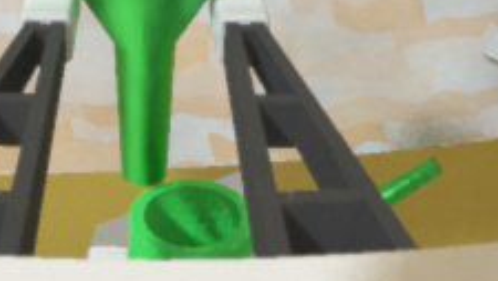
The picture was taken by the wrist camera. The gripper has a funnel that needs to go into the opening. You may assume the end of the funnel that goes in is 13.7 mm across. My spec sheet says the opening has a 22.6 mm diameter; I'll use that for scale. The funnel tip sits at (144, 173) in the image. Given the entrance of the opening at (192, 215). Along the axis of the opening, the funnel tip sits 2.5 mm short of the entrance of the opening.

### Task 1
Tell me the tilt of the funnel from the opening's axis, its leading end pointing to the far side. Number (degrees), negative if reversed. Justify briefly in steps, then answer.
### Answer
If it were straight, the funnel would be seen about 53° from end-on
It's seen about 53° from end-on
Its back end leans 53 - 53 = 0°
Final answer: 0

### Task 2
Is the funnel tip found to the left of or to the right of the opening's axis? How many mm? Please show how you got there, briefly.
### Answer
Leading end at (144, 173), opening at (192, 215)
Gap along the axis ≈ 2.5 mm
Pushed straight in, it lands at (144, 181)
Its miss has a component of 48.8 px left
Scale that way ≈ 4.24 px/mm
Offset = 48.8 / 4.24 = 11.5 mm
Final answer: left, 11.5 mm

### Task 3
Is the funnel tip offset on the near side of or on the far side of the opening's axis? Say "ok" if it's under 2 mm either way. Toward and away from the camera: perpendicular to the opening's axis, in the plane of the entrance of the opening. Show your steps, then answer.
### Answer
Leading end at (144, 173), opening at (192, 215)
Gap along the axis ≈ 2.5 mm
Pushed straight in, it lands at (144, 181)
Its miss has a component of 32.8 px to the far side
Scale that way ≈ 2.59 px/mm
Offset = 32.8 / 2.59 = 12.7 mm
Final answer: far side
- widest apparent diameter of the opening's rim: 98 px
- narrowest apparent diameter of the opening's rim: 61 px
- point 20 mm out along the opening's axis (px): (195, 145)
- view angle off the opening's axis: 50°
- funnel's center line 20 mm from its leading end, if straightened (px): (144, 104)
